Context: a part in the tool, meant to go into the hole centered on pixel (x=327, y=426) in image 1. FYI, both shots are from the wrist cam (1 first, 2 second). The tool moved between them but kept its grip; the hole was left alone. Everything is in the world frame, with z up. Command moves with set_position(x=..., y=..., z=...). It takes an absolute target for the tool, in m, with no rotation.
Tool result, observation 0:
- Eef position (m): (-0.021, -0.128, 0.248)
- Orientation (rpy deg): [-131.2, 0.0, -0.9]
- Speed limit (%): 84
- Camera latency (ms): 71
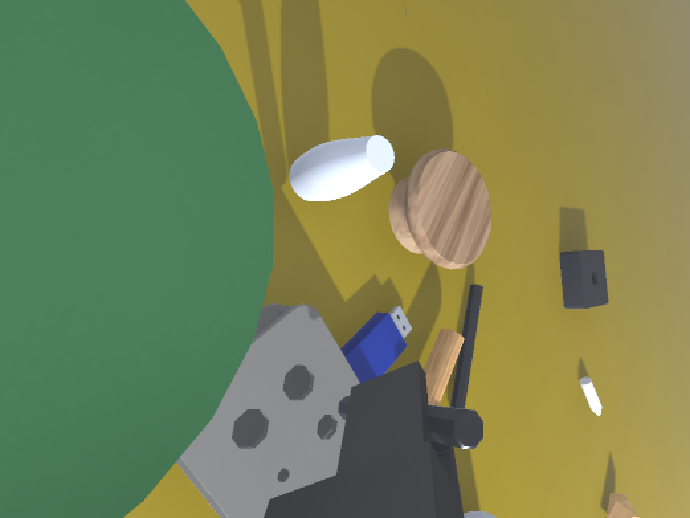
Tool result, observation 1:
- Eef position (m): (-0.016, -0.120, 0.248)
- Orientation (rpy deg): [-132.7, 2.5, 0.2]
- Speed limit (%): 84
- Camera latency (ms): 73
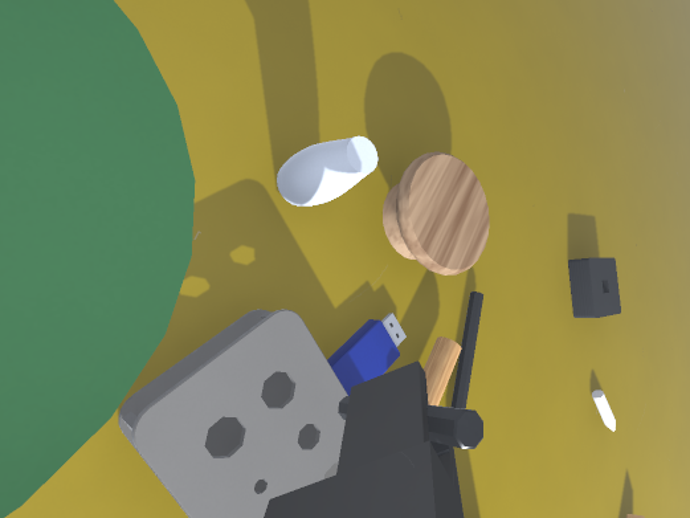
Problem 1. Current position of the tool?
(-0.016, -0.120, 0.248)

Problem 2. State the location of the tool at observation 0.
(-0.021, -0.128, 0.248)

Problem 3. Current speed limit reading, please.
84%
